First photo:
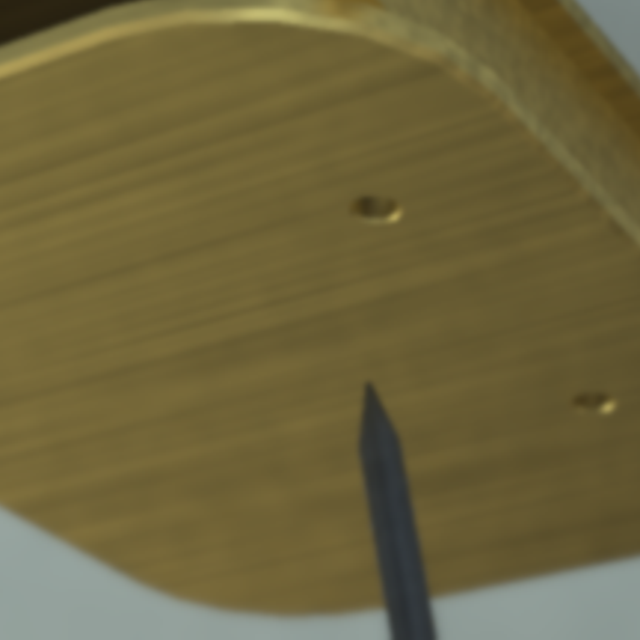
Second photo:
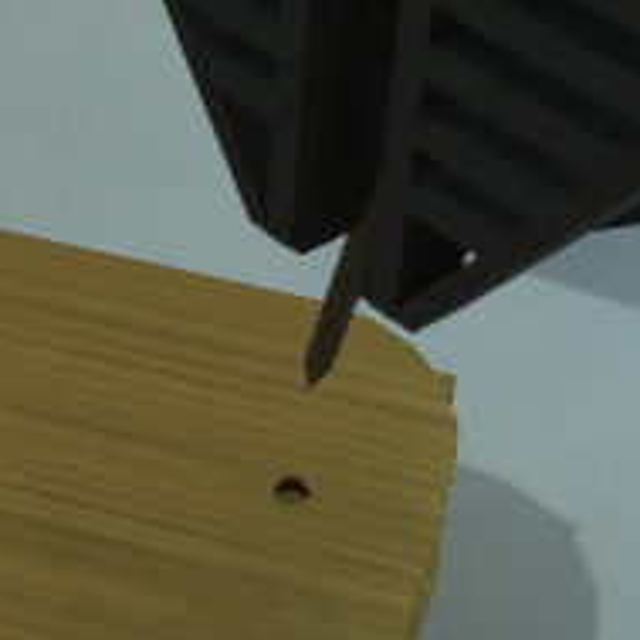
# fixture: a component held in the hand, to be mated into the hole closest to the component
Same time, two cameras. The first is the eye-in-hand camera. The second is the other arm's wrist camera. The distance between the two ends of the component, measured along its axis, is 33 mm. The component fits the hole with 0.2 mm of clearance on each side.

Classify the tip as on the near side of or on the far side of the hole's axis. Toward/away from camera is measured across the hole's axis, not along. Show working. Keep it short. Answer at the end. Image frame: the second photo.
The second photo: tip at (309, 386), hole at (291, 490)
The first photo: tip at (368, 382), hole at (375, 209)
Let g be the gap along the axis, d the offset away from the second photo's camera, and s the offset to the right in the second photo
s ≈ 0.6 mm
In the second photo it looks 7.1 mm out along the axis: 0.65 g + 0.76 d = 7.1
In the first photo it looks 8.3 mm out along the axis: 0.86 g - 0.37 d - 0.35 s = 8.3
Solving: g = 10.2 mm, d = 0.6 mm
Final answer: far side
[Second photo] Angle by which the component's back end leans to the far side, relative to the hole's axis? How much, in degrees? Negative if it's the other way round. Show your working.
Tip at (309, 386)
10 mm back along its center line: (341, 298)
If it were straight, that would be at (319, 280)
The difference has a component of 14.4 px to the near side
At about 10.81 px/mm, that's 14.4 / 10.81 = 1.3 mm
Its back end leans asin(1.3 / 10) = 7° that way, so its tip points to the far side
Final answer: -7
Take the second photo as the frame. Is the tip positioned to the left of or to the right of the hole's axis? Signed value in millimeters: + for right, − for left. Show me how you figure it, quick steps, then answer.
Tip at (309, 386), hole at (291, 490)
Gap along the axis ≈ 10.1 mm
Pushed straight in, it lands at (301, 483)
Its miss has a component of 8.5 px right
Scale that way ≈ 14.13 px/mm
Offset = 8.5 / 14.13 = 0.6 mm
Final answer: +0.6
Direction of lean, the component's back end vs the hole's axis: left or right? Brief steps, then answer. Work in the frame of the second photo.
Tip at (309, 386)
10 mm back along its center line: (341, 298)
If it were straight, that would be at (319, 280)
The difference has a component of 24.1 px right
At about 15.66 px/mm, that's 24.1 / 15.66 = 1.5 mm
Its back end leans asin(1.5 / 10) = 9° that way, so its tip points left
Final answer: right
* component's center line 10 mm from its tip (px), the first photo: (405, 588)
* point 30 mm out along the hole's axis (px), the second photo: (318, 169)
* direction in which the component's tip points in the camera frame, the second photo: [-0.08, 0.56, 0.83]
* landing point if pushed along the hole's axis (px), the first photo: (375, 200)
